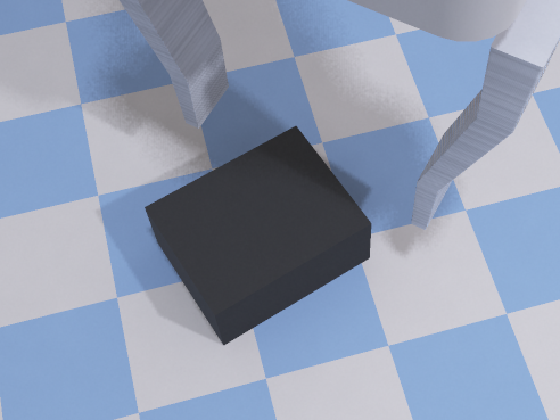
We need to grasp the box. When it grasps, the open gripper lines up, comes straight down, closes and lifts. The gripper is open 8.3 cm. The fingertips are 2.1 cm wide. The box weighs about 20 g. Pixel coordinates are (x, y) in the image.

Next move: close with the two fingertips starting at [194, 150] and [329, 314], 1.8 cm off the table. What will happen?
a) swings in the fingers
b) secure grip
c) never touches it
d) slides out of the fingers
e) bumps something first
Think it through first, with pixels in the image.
Way in: clear.
The fingers overlap it by 0.9 cm from their tips.
Width at the pads: 5.0 cm
Once gripped, the pads press on it head-on.
Weight: about 20 g
Center of mass: [260, 233], 0.0 cm horizontally from the middle of where it's gripped
The pads can hold that.
Answer: b
